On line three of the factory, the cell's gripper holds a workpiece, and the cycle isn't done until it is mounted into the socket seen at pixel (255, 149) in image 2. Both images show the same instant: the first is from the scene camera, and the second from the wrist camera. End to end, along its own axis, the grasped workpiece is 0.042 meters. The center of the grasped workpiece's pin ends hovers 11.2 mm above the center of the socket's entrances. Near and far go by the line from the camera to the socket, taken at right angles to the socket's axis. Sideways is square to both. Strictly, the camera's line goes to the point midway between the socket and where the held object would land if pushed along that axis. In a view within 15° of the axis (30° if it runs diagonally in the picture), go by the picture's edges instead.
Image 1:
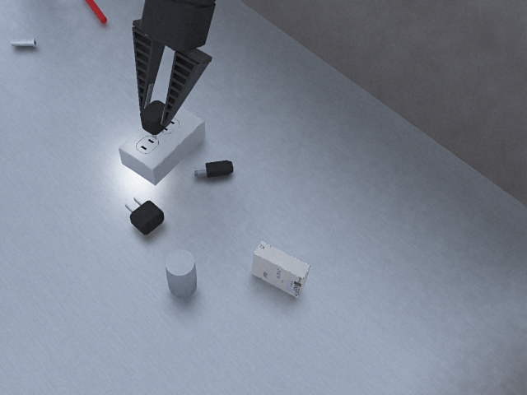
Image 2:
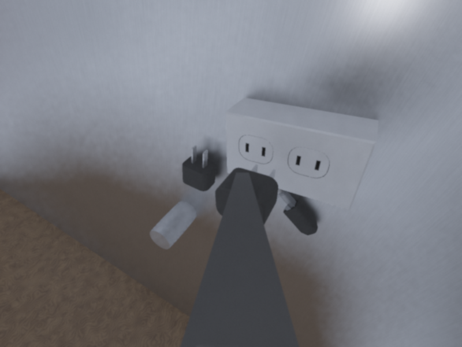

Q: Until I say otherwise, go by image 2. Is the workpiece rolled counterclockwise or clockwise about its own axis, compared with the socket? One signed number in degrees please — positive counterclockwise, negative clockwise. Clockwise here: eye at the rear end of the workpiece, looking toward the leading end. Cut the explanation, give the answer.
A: 0
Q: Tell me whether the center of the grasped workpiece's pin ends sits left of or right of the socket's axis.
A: right
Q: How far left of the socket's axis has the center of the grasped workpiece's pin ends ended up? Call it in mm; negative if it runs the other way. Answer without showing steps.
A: -14.4
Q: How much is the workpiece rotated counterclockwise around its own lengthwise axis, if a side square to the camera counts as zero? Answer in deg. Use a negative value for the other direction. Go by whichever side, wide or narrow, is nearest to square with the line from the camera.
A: 24
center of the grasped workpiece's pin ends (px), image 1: (158, 134)
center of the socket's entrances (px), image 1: (147, 144)
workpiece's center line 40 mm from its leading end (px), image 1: (154, 111)
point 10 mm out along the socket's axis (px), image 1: (146, 139)
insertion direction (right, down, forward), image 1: [-0.06, 0.55, 0.83]
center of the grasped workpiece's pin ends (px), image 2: (265, 170)
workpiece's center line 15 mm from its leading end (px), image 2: (256, 182)
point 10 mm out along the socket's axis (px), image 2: (249, 156)
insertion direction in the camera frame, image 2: [0.46, -0.53, 0.71]
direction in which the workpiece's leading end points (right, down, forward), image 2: [0.46, -0.53, 0.71]
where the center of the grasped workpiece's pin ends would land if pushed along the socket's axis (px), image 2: (271, 162)
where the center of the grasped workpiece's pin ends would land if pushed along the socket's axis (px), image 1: (159, 140)
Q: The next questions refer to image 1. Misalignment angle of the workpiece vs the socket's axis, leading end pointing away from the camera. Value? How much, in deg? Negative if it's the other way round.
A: 0
